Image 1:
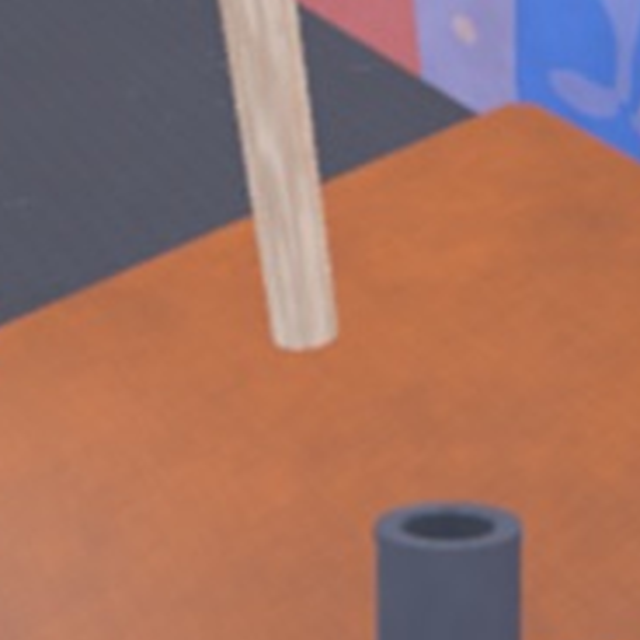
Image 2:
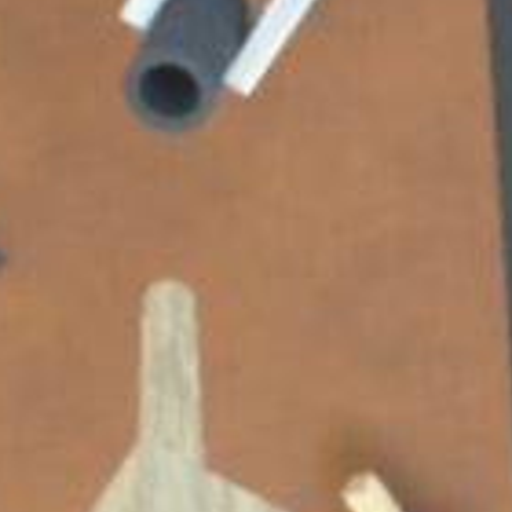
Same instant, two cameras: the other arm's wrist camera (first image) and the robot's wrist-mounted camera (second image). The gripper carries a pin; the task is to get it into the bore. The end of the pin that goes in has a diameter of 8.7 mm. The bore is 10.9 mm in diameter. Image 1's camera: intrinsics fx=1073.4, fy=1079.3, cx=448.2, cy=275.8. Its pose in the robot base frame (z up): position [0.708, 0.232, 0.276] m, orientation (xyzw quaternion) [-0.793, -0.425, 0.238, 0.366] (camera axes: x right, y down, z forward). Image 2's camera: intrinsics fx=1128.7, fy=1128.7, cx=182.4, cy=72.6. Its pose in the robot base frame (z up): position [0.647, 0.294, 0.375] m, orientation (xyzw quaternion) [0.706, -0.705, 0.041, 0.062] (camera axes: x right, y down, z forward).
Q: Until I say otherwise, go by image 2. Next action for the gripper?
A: Tilt the pin's tail end 8° left and 17° away from the camera, pivoting on its tip. Move the pin 13.8 mm left and 29.1 mm towards the camera. Then push it straight in.
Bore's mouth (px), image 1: (448, 523)
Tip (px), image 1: (306, 334)
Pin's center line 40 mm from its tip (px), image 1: (263, 38)
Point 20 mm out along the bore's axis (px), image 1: (448, 348)
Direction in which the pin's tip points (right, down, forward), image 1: [0.08, 0.91, 0.40]
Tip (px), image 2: (168, 303)
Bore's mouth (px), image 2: (168, 92)
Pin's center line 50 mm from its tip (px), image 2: (170, 473)
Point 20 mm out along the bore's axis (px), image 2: (140, 151)
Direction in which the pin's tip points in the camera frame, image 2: [-0.02, -0.25, 0.97]
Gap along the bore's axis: 17.9 mm
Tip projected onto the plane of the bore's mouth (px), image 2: (190, 242)
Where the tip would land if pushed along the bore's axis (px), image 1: (307, 463)
